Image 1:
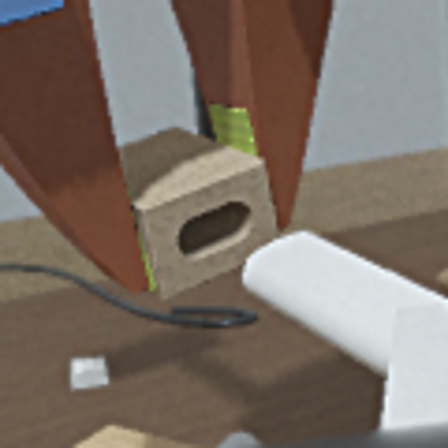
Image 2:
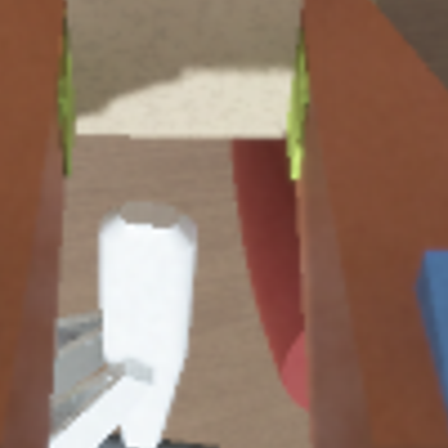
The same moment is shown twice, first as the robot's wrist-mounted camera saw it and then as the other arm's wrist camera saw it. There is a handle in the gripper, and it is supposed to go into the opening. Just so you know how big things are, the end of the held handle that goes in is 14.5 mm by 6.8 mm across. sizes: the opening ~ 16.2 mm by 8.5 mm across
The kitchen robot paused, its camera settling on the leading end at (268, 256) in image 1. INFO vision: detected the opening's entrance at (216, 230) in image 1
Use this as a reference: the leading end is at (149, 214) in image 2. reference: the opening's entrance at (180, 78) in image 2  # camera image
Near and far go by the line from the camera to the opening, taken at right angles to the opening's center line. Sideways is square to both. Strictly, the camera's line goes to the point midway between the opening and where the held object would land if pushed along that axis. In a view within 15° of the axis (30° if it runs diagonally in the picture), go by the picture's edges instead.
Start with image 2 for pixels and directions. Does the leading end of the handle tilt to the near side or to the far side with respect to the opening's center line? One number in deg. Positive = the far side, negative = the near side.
0.5
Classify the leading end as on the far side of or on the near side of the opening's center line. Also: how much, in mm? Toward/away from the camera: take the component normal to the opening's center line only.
4.5 mm to the near side
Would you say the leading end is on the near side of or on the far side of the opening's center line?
Near side
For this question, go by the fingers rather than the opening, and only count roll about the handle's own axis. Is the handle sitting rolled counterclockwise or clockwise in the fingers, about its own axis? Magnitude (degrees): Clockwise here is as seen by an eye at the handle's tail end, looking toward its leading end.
7.1° counterclockwise
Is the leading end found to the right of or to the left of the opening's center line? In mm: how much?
4.2 mm left
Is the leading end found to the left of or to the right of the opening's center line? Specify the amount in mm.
4.2 mm left
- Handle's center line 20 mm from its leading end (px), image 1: (337, 294)
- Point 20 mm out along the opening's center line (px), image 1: (272, 259)
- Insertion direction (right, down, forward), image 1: [-0.58, -0.25, 0.77]
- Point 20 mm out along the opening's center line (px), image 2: (178, 162)
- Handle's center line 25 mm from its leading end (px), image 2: (146, 298)
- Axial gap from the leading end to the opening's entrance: 26.8 mm
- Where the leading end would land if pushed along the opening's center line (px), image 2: (148, 105)
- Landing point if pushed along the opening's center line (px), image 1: (191, 216)
